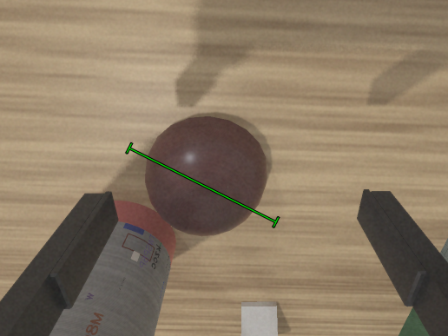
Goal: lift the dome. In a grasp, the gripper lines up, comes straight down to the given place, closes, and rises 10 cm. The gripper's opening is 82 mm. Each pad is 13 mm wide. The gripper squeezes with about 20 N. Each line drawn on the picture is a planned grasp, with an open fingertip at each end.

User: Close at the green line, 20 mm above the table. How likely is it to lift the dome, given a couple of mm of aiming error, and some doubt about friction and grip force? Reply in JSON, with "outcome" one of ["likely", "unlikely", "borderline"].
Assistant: {"outcome": "unlikely"}
